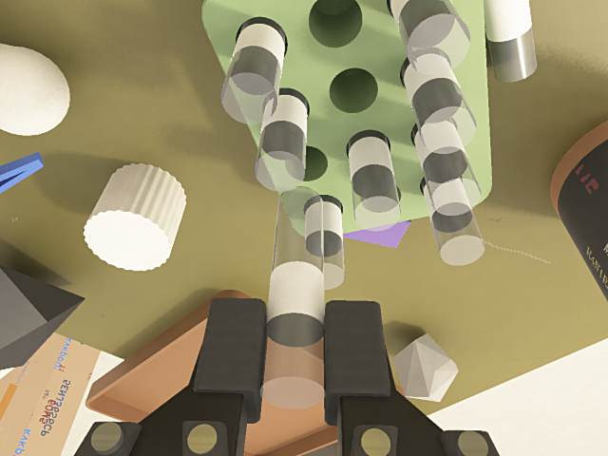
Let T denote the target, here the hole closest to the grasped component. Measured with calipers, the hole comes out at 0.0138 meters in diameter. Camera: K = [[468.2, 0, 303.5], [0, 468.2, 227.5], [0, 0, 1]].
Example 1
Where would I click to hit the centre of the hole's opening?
(306,164)

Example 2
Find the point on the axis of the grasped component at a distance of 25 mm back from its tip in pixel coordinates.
(297,270)

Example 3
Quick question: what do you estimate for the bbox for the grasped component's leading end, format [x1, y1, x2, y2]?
[280, 186, 320, 217]

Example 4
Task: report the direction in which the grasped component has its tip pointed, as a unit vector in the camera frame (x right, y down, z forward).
[0.02, -0.68, 0.73]

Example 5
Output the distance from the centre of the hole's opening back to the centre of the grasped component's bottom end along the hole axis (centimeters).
2.5

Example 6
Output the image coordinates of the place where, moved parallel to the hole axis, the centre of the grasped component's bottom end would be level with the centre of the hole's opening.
(302,150)

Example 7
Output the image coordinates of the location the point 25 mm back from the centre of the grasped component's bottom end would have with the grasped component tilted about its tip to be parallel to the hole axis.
(297,270)

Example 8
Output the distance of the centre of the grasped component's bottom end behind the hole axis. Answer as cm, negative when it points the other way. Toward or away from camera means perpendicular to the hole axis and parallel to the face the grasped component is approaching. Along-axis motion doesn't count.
-0.5

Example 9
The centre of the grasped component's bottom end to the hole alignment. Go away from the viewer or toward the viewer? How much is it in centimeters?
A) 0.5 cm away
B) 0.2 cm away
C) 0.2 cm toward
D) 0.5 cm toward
A
